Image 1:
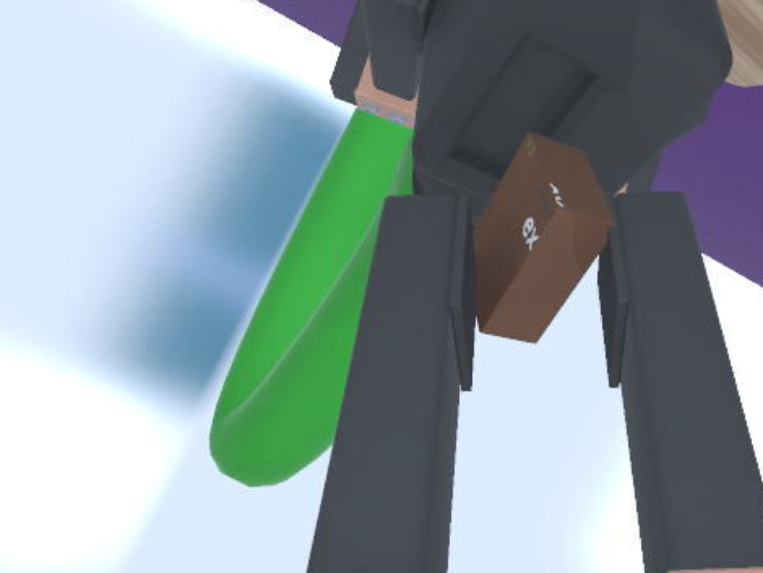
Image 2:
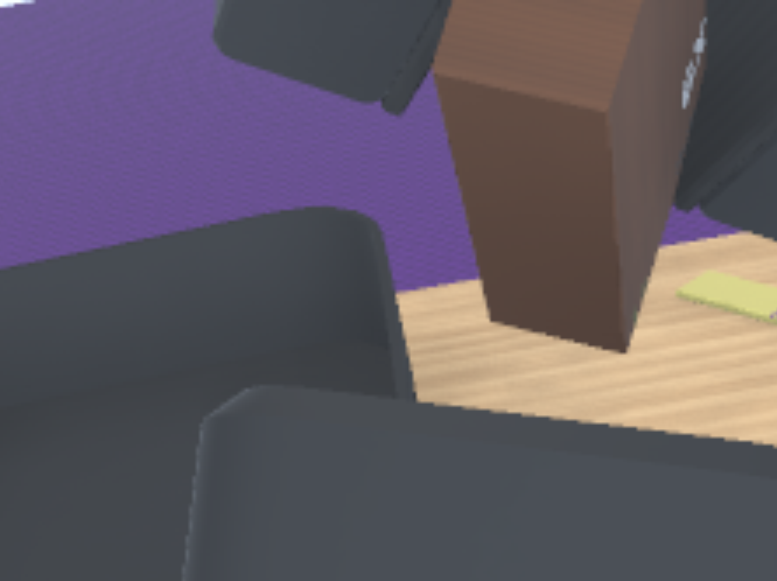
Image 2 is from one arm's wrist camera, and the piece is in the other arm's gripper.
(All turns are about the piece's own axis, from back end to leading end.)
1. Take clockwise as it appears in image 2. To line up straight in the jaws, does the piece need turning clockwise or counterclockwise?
clockwise

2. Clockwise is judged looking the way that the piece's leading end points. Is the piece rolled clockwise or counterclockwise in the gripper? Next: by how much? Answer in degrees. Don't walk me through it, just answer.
clockwise, 29.1 degrees
